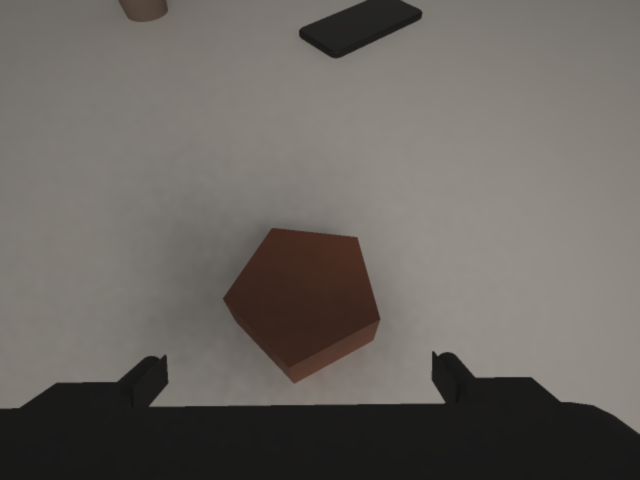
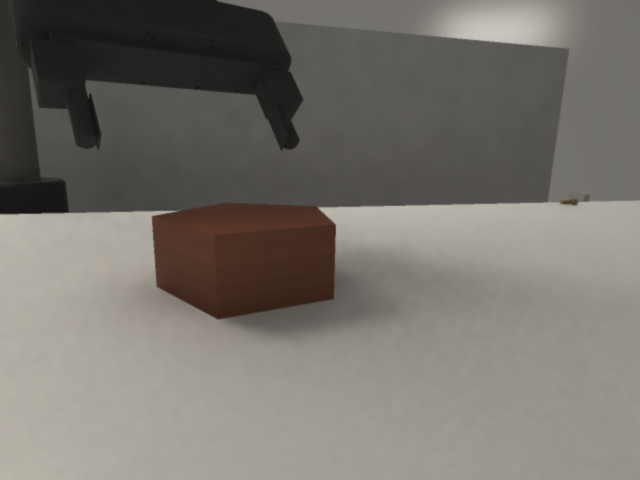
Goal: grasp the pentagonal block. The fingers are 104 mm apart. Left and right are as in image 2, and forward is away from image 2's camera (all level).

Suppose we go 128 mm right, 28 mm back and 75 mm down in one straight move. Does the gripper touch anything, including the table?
Yes.
